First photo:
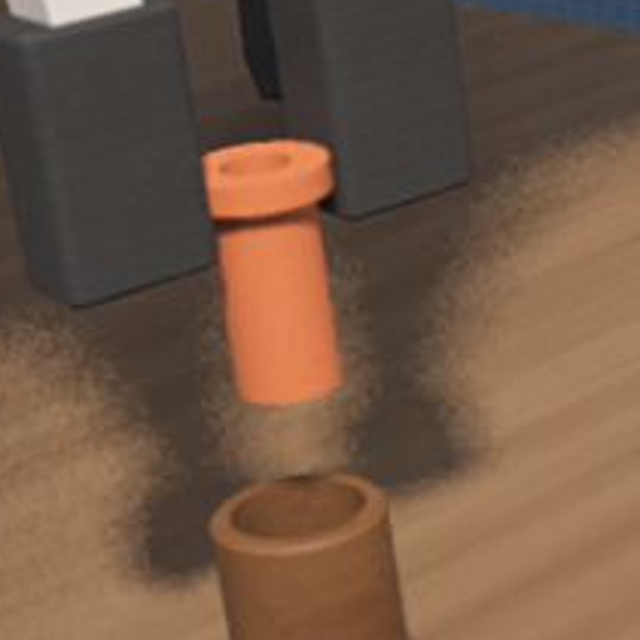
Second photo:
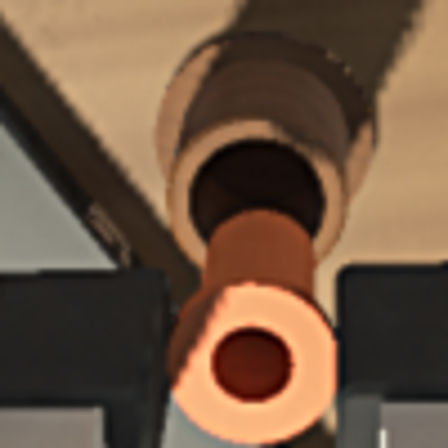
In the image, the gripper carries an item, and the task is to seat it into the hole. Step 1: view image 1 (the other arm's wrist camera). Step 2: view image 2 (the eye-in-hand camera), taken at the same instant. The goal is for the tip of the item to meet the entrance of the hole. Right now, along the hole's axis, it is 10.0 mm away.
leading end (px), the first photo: (289, 382)
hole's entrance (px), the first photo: (297, 509)
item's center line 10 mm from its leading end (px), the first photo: (268, 250)
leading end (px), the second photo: (261, 264)
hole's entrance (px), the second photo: (256, 203)
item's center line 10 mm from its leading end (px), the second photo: (255, 323)
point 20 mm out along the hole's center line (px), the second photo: (244, 312)
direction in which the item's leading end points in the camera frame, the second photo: [0.07, -0.25, 0.97]
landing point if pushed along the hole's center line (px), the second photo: (265, 212)
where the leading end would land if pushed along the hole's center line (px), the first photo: (310, 509)
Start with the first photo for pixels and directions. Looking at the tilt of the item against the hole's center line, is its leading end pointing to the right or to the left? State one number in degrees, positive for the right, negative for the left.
0
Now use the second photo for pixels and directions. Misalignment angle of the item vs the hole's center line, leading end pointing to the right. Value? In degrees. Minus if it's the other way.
0
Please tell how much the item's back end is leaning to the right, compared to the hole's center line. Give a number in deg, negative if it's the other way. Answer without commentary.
0
